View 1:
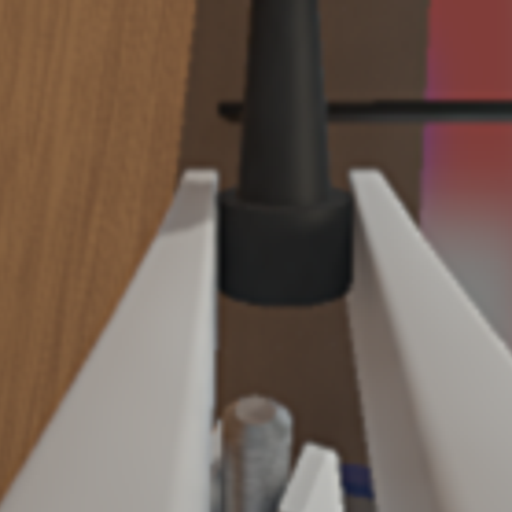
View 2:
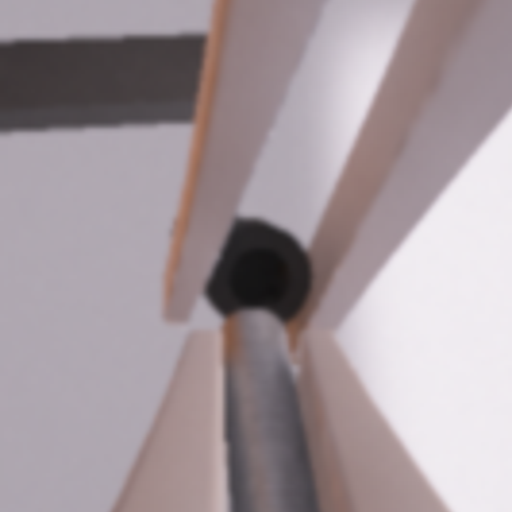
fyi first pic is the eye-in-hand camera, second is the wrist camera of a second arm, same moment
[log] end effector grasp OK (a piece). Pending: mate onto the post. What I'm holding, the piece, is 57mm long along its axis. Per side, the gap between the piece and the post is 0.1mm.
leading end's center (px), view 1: (283, 286)
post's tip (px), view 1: (255, 410)
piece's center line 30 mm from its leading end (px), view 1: (284, 39)
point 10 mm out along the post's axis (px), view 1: (256, 349)
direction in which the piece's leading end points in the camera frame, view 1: [0.00, 0.99, 0.11]
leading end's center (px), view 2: (260, 278)
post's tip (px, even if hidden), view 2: (250, 332)
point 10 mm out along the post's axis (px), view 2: (245, 297)
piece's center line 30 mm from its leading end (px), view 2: (226, 252)
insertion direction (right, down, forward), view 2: [0.04, 0.43, -0.90]
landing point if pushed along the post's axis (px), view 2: (271, 343)
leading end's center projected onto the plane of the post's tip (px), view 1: (280, 407)

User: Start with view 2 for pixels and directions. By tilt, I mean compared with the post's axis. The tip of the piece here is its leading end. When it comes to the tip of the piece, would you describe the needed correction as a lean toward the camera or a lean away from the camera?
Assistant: Away

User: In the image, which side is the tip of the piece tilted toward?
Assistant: Right

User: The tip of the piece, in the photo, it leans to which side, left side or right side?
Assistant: right

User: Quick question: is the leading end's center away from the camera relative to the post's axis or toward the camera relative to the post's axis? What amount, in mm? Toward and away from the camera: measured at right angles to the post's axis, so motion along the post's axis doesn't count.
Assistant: away, 2 mm
